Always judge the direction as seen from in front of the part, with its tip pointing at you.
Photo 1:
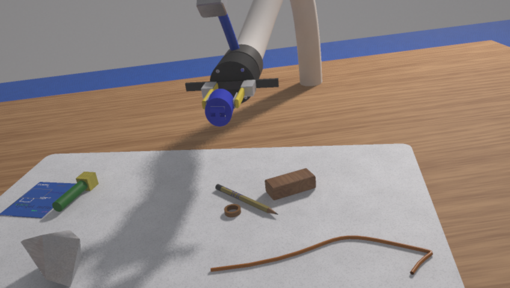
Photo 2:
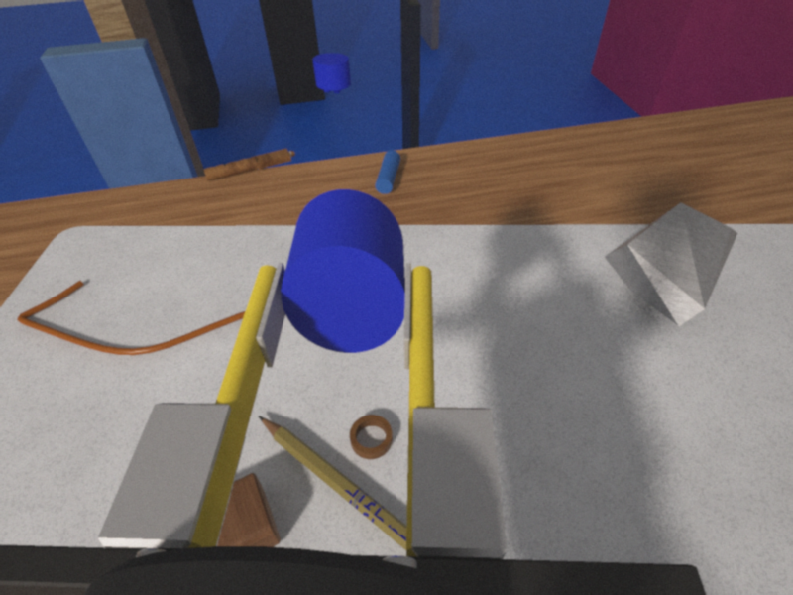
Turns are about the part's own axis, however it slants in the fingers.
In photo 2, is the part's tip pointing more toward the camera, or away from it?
Away

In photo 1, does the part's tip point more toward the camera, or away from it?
Toward

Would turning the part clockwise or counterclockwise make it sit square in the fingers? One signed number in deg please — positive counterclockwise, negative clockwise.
4
